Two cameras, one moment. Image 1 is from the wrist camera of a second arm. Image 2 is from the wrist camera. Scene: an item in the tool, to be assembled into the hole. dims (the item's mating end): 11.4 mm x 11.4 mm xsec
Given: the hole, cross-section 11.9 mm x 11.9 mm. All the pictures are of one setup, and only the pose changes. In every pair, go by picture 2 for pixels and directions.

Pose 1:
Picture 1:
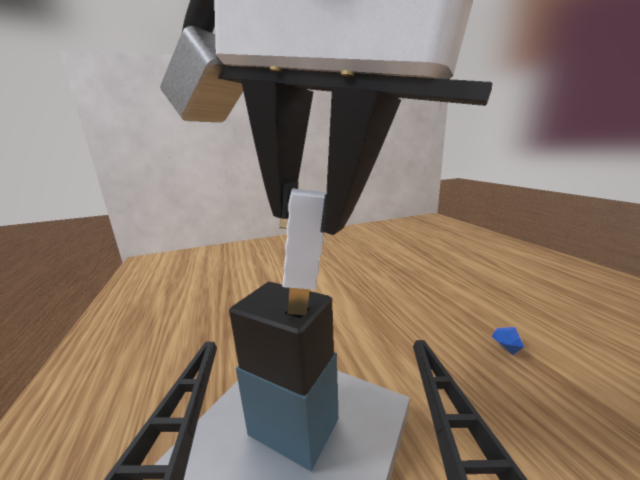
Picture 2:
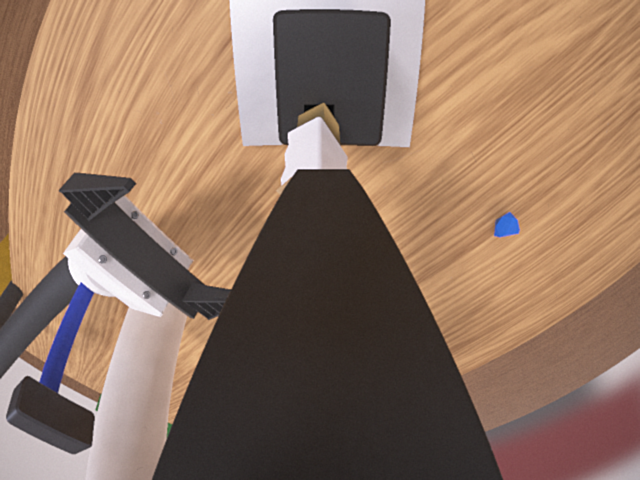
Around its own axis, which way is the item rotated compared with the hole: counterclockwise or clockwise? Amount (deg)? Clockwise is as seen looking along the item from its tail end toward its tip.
Counterclockwise, 31°
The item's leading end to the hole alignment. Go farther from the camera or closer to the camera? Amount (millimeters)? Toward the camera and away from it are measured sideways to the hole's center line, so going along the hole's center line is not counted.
Closer, 0.1 mm
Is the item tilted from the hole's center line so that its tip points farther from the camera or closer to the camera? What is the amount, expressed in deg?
Closer, 10°
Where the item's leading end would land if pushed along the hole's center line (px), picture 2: (318, 118)
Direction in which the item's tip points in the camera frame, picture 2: [0.00, -0.77, 0.64]

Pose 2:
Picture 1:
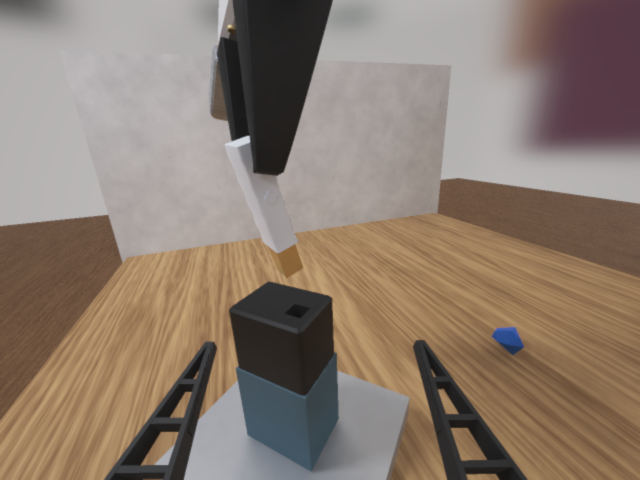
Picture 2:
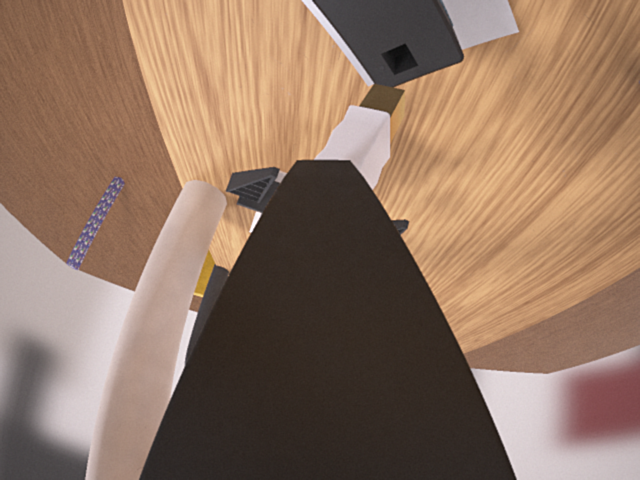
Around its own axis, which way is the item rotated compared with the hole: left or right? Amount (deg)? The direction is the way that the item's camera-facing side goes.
Right, 29°
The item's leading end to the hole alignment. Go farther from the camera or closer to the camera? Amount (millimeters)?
Closer, 2.0 mm
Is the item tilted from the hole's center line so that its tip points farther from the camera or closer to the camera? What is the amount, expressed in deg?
Closer, 4°
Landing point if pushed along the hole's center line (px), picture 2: (392, 63)
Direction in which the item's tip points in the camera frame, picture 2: [0.45, -0.82, 0.36]

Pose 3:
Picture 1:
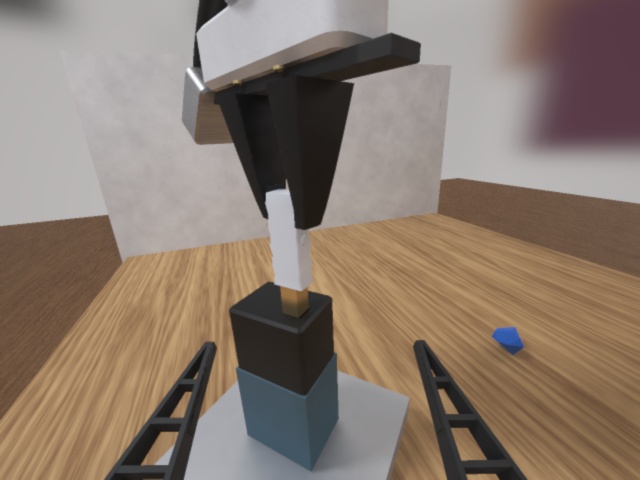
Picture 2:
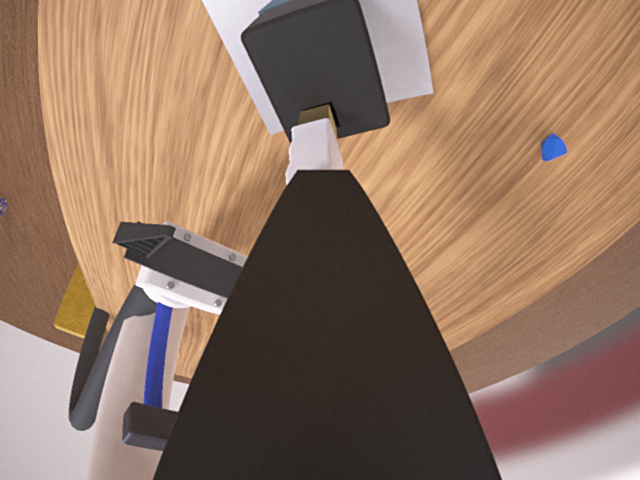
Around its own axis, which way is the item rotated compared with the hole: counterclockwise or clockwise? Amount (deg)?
Clockwise, 2°
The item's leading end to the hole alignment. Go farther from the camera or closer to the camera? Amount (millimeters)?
Closer, 0.3 mm
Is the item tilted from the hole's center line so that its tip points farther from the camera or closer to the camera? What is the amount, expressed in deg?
0°
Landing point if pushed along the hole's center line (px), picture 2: (318, 119)
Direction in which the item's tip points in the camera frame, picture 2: [0.00, -0.77, 0.64]
